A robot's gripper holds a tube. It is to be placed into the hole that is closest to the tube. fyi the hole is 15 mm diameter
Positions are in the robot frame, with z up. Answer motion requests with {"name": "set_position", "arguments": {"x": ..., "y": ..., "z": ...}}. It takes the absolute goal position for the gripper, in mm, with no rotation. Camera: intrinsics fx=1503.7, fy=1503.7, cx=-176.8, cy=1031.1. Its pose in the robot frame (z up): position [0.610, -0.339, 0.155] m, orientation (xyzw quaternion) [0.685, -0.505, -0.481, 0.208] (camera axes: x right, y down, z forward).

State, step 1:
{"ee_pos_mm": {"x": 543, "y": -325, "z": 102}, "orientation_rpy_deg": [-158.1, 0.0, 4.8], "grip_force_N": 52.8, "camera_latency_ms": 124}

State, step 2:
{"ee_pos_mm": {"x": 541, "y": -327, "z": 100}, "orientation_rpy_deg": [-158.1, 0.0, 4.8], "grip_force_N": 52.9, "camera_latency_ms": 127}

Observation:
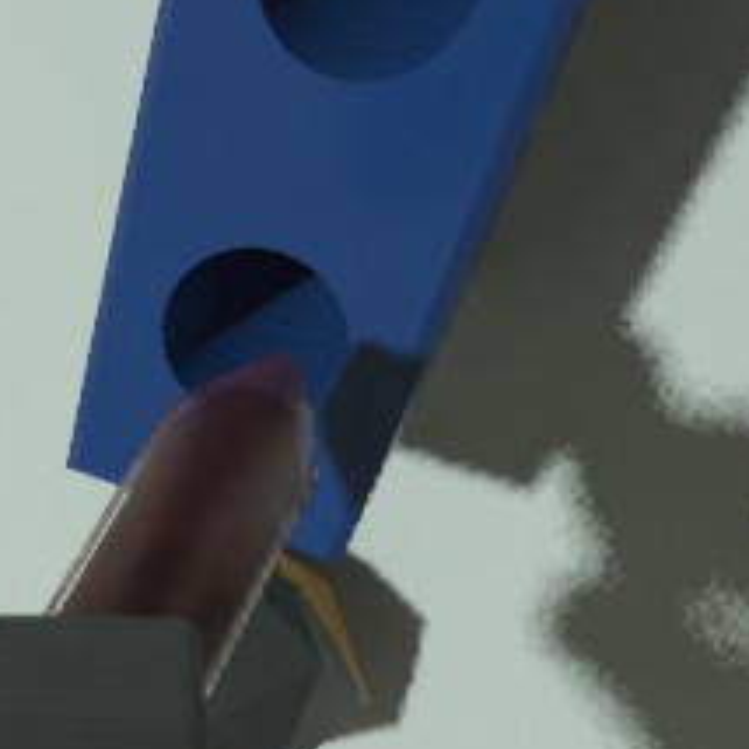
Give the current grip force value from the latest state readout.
52.9 N
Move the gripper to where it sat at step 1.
{"name": "set_position", "arguments": {"x": 543, "y": -325, "z": 102}}
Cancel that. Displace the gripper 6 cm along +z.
{"name": "set_position", "arguments": {"x": 541, "y": -327, "z": 160}}
